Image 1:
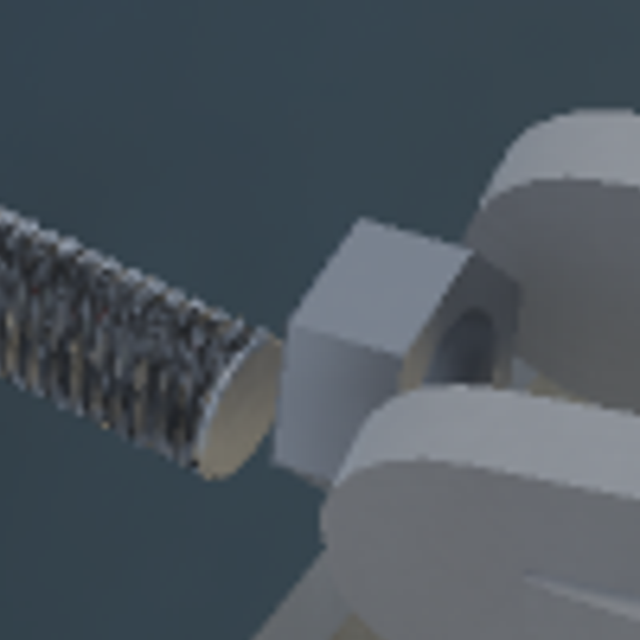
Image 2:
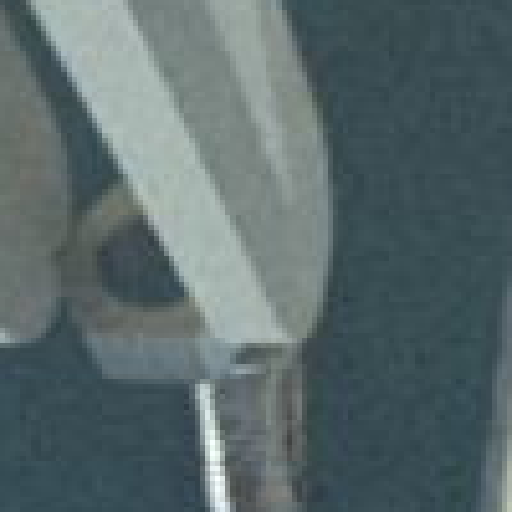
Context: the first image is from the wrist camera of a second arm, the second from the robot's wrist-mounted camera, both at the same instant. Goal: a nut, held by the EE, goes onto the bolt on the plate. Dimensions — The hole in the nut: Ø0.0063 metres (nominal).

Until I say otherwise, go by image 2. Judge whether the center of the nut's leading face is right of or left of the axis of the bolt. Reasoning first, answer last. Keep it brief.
Leading end at (173, 308), bolt at (244, 327)
Gap along the axis ≈ 1.6 mm
Pushed straight on, it lands at (175, 325)
Its miss has a component of 68.8 px left
Scale that way ≈ 18.72 px/mm
Offset = 68.8 / 18.72 = 3.7 mm
Final answer: left
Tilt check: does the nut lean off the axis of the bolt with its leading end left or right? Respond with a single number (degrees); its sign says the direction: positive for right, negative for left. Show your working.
Leading end at (173, 308)
10 mm back along its center line: (138, 207)
If it were straight, that would be at (160, 189)
The difference has a component of 23.8 px left
At about 20.36 px/mm, that's 23.8 / 20.36 = 1.2 mm
Its back end leans asin(1.2 / 10) = 7° that way, so its leading end points right
Final answer: 7
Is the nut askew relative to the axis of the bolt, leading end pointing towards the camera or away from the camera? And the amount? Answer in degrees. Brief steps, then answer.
If it were straight, the nut would be seen about 38° from end-on
It's seen about 33° from end-on
Its back end leans 38 - 33 = 5° towards the camera, so its leading end points away from the camera
Final answer: 5 degrees away
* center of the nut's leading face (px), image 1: (336, 354)
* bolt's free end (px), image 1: (247, 409)
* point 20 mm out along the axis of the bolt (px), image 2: (227, 81)
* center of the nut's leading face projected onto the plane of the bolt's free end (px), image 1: (301, 337)
